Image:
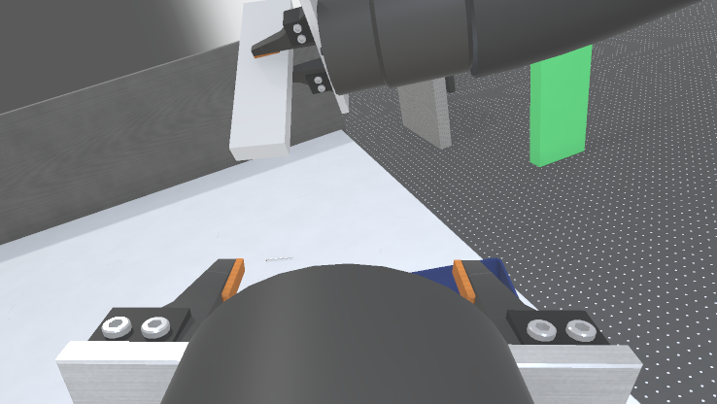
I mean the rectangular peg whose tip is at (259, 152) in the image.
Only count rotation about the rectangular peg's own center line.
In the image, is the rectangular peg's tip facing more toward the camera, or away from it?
toward
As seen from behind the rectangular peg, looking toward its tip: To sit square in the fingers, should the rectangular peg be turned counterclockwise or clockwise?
clockwise
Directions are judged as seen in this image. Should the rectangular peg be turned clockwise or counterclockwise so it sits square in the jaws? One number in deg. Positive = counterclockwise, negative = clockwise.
7
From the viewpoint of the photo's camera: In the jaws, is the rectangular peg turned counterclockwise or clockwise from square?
clockwise
